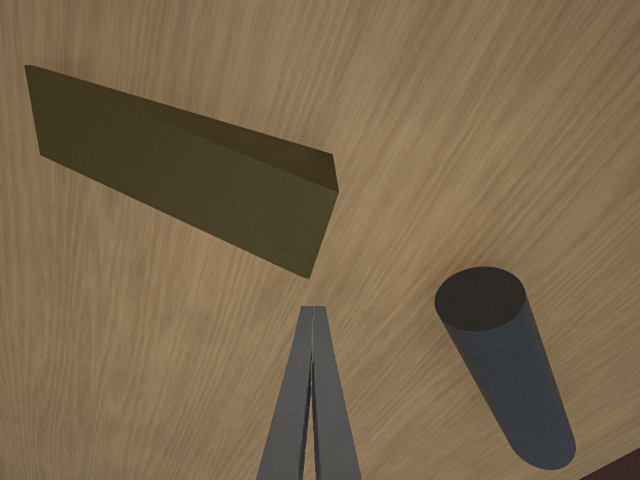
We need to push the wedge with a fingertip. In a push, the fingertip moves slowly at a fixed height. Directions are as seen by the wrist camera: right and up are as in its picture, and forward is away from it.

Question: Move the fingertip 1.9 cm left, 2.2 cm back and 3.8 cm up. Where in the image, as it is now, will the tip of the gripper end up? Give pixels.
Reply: (246, 220)

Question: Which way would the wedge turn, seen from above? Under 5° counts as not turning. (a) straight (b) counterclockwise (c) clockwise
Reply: b
